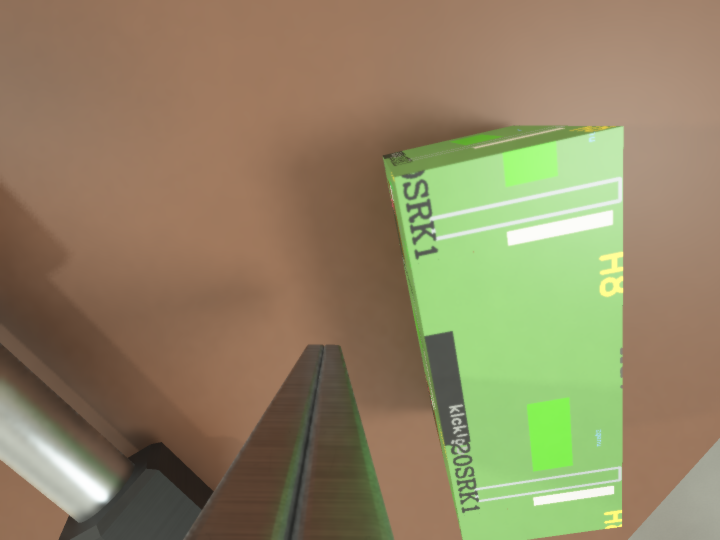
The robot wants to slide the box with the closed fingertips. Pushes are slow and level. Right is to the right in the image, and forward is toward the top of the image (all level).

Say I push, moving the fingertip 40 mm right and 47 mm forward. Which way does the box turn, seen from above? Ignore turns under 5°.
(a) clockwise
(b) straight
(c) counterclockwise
a
